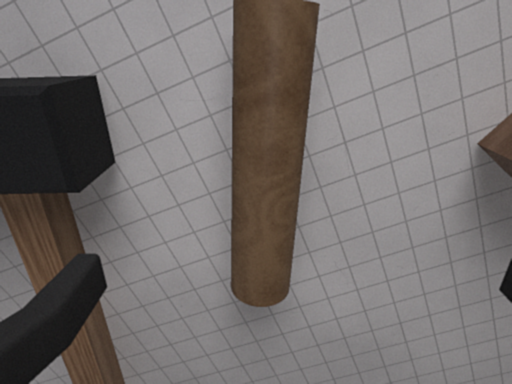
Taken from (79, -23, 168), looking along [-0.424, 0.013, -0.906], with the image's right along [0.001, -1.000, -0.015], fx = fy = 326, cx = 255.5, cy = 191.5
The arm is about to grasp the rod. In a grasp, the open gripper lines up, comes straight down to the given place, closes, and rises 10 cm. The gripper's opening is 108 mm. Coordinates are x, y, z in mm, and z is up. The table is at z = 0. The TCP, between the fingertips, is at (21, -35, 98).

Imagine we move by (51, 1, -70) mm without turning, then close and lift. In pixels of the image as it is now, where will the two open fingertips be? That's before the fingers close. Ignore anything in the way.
(151, 56) and (423, 55)

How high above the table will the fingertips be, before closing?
28 mm

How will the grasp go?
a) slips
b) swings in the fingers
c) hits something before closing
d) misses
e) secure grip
a
